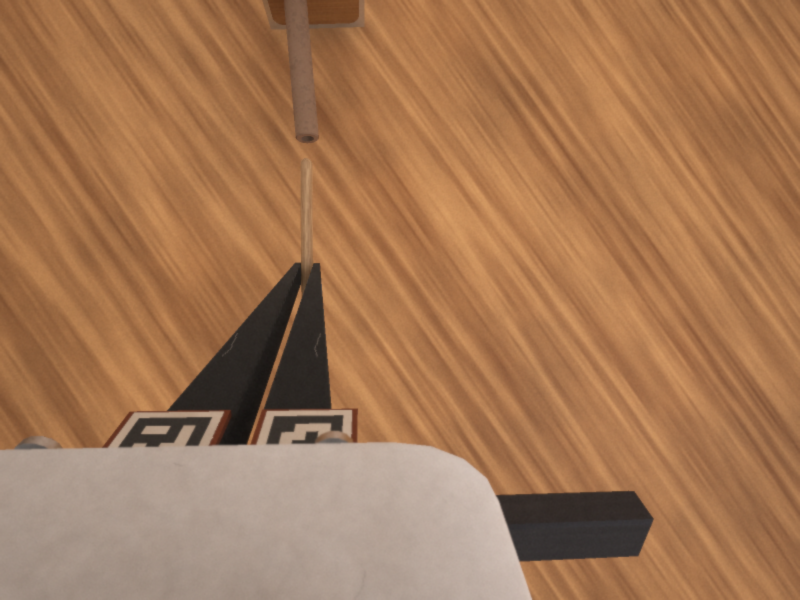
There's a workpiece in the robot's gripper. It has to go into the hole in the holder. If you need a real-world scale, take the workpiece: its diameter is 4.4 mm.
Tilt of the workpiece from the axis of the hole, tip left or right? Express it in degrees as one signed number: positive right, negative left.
+4.5
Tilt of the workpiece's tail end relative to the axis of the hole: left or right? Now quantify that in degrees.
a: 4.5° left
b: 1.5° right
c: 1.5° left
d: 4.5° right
a
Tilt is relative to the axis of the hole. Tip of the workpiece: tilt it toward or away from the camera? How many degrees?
Away, 5.2°
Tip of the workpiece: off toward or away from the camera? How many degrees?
Toward, 5.2°
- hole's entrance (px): [307, 138]
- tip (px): [306, 158]
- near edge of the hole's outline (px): [307, 135]
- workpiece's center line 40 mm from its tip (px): [307, 267]
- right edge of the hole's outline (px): [313, 138]
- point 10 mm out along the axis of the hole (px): [309, 165]
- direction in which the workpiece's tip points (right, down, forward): [0.00, -1.00, -0.01]
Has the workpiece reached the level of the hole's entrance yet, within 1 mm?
no
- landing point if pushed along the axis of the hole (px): [304, 138]
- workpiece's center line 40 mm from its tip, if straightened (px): [315, 265]
